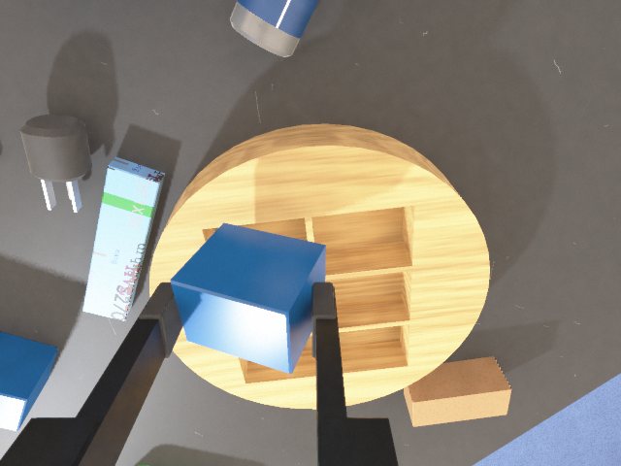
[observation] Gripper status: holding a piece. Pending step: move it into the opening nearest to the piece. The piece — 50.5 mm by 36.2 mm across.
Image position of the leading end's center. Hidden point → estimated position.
(276, 262)
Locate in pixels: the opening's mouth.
(259, 254)
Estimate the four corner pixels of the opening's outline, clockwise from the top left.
(201, 229), (304, 217), (311, 277), (218, 287)
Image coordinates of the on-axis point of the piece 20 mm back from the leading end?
(257, 290)
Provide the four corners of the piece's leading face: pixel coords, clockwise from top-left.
(226, 223), (324, 244), (323, 300), (235, 277)
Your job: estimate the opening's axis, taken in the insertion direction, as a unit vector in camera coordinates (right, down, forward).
[-0.05, -0.53, 0.84]
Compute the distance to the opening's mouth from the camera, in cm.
22.3 cm
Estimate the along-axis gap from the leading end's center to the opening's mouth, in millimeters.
21.4
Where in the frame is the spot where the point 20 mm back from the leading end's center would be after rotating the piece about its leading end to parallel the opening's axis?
(275, 289)
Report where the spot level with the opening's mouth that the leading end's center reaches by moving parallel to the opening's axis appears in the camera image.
(276, 238)
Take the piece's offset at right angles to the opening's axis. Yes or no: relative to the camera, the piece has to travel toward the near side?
No
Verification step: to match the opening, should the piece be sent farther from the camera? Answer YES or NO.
YES
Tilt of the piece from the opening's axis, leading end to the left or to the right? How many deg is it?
23 degrees right
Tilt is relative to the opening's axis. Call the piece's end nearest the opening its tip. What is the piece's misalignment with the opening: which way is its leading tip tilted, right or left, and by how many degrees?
Right, 23 degrees
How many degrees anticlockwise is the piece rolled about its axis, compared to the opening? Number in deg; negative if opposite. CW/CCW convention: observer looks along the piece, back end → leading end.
-6
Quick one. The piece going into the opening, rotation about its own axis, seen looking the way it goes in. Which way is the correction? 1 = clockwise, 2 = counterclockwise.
2
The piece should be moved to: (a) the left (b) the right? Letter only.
a
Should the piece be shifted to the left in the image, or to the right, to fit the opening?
It should be shifted to the left.
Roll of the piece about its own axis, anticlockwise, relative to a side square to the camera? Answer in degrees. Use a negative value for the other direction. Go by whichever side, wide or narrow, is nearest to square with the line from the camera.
28
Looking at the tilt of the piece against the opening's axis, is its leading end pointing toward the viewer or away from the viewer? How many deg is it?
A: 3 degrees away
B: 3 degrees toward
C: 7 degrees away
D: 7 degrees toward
D
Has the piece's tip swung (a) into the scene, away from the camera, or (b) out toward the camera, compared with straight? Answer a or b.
b
